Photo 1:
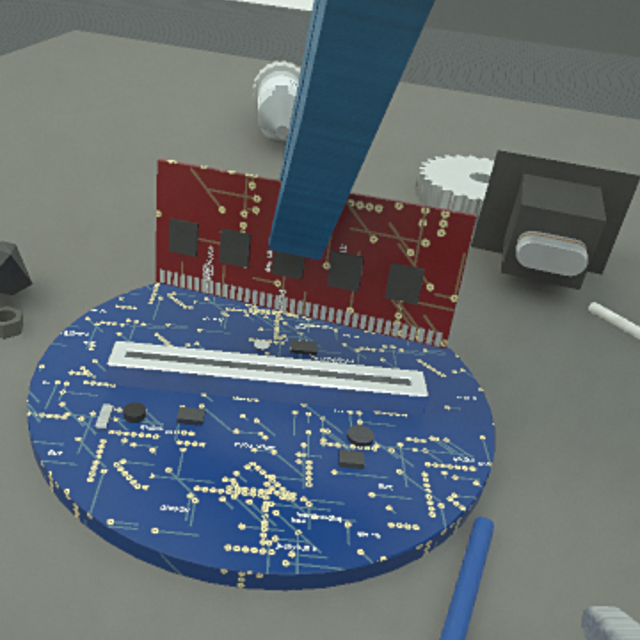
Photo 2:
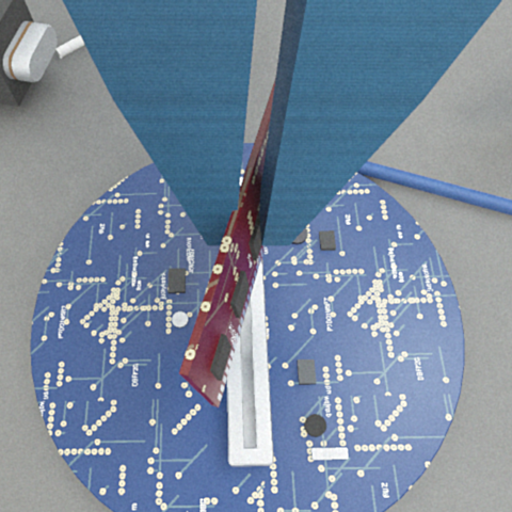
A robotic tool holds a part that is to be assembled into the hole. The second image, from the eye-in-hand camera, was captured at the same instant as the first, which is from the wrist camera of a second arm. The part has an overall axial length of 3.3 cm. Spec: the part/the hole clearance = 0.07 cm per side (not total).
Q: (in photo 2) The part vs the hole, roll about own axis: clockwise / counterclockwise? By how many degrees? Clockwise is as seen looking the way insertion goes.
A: 18° clockwise
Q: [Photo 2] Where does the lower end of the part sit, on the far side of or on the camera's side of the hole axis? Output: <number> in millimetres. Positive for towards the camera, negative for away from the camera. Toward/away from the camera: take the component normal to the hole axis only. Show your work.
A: Photo 2: lower end at (259, 256), hole at (245, 302)
Photo 1: lower end at (292, 312), hole at (268, 367)
Let g be the gap along the axis, d the offset away from photo 2's camera, and s the offset to the right in photo 2
s ≈ 3.3 mm
In photo 2 it looks 11.6 mm out along the axis: 0.36 g + 0.93 d - 0.03 s = 11.6
In photo 1 it looks 14.2 mm out along the axis: 0.81 g - 0.03 d - 0.59 s = 14.2
Solving: g = 20.1 mm, d = 4.8 mm
Answer: -4.8
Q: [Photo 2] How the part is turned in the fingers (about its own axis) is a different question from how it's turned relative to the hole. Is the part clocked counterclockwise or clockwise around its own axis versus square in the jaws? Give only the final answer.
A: Clockwise
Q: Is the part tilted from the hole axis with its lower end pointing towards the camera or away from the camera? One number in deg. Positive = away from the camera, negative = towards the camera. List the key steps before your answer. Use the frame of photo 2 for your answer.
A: If it were straight, the part would be seen about 27° from end-on
It's seen about 26° from end-on
Its top leans 27 - 26 = 1° towards the camera, so its lower end points away from the camera
Answer: 1
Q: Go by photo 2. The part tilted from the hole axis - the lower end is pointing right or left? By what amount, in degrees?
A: 6° right
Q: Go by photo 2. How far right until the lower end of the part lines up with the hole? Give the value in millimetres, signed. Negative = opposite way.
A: -3.3
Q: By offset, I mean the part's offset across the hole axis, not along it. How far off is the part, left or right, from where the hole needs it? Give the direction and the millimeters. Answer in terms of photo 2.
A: 3.3 mm right
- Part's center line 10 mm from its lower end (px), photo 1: (296, 275)
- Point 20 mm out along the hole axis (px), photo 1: (275, 304)
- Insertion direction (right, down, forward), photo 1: [-0.08, 0.83, 0.56]
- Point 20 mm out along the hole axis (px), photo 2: (245, 273)
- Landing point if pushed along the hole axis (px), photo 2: (257, 287)
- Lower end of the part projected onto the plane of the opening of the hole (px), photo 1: (284, 376)
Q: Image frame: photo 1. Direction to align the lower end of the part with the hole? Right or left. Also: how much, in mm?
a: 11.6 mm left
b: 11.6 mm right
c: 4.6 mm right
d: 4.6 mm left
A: d
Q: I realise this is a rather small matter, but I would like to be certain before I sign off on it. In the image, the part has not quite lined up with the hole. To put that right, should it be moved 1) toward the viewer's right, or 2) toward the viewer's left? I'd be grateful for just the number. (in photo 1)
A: 2
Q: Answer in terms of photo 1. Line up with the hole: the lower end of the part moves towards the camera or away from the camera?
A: Away
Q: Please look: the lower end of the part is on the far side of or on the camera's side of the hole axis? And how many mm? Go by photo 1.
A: 3.5 mm to the camera's side
